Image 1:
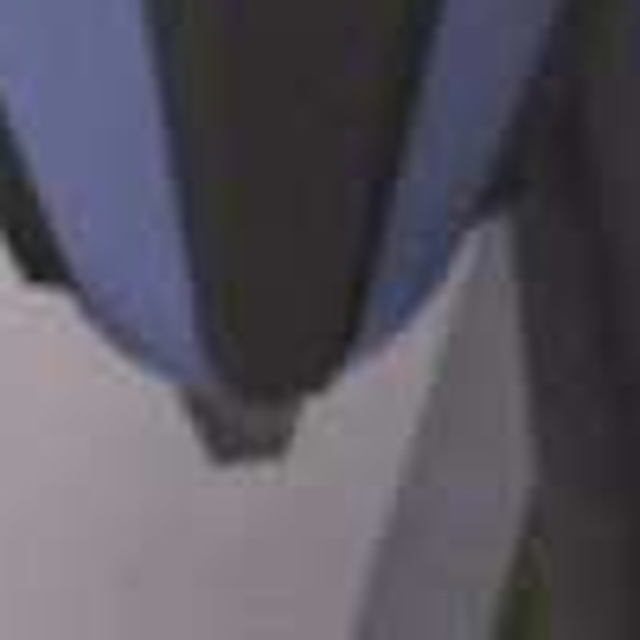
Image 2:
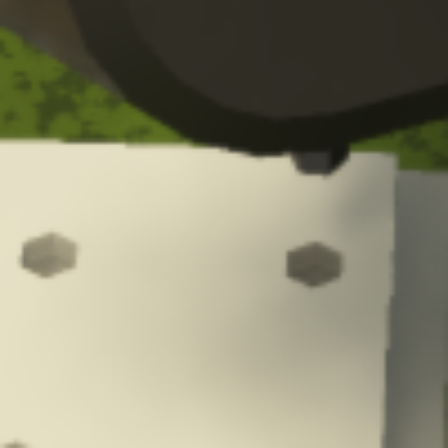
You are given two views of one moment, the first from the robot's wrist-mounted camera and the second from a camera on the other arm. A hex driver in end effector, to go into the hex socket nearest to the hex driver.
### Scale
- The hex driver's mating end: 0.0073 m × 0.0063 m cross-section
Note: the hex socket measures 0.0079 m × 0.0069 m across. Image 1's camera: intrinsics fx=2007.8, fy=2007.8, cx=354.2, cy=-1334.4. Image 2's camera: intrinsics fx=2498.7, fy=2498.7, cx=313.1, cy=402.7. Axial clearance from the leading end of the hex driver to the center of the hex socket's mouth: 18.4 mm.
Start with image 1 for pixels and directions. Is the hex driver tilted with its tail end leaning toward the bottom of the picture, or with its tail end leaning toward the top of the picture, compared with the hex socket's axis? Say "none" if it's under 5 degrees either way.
none
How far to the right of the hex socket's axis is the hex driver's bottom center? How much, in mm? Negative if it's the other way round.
0.6
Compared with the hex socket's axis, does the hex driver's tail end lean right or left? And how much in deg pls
0 degrees
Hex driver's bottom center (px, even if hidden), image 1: (258, 338)
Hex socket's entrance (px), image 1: (246, 382)
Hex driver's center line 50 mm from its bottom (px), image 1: (256, 126)
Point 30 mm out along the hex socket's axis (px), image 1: (246, 295)
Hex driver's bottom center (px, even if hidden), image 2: (318, 158)
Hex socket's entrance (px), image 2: (314, 264)
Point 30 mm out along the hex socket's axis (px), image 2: (311, 86)
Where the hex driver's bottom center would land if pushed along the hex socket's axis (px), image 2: (319, 264)
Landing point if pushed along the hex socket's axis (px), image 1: (256, 386)
